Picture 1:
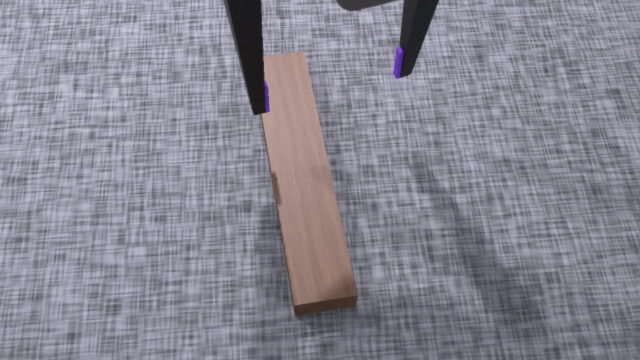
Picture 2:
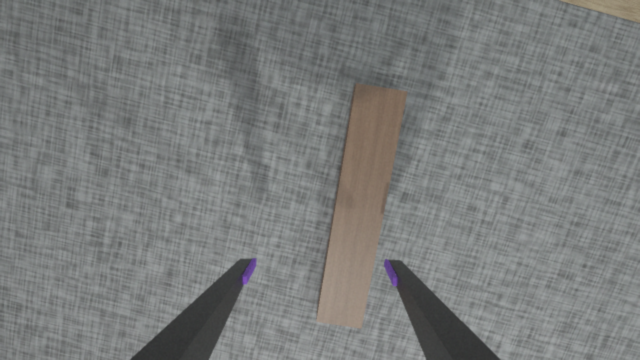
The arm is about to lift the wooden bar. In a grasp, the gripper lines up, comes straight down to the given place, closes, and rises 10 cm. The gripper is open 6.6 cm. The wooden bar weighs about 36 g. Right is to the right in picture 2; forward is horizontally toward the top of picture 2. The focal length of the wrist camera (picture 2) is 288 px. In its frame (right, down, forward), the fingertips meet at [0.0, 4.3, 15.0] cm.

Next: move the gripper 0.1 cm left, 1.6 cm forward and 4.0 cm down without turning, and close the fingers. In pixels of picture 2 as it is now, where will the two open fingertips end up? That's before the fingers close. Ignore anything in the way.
[269, 211] and [371, 212]

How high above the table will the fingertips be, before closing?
0.3 cm

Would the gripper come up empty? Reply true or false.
true

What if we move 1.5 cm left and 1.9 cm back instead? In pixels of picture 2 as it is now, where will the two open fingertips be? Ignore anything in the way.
[229, 296] and [353, 297]

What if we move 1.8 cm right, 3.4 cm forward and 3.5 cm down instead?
[296, 185] and [402, 185]
